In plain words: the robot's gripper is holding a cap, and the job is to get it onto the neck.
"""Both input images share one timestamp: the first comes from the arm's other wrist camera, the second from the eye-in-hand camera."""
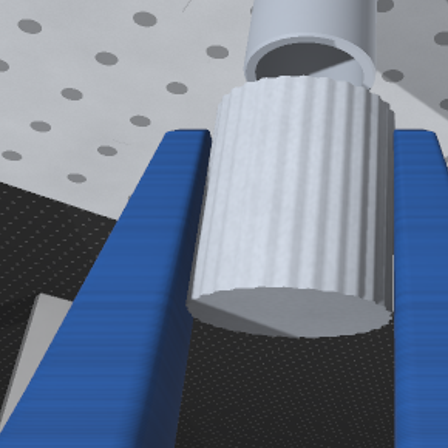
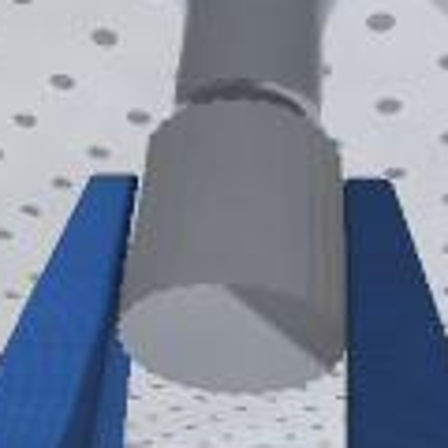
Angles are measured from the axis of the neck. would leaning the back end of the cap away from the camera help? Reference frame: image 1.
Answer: no
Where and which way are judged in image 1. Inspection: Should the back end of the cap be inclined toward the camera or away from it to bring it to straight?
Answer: The back end should be inclined 8° toward the camera.
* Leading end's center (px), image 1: [306, 117]
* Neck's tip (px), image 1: [309, 76]
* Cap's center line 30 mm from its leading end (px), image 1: [289, 314]
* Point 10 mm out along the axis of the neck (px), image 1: [305, 126]
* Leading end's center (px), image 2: [242, 167]
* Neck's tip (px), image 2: [246, 123]
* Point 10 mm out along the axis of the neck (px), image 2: [242, 178]
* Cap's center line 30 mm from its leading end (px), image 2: [231, 344]
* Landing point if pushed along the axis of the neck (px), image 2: [245, 122]
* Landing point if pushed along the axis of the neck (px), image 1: [310, 76]
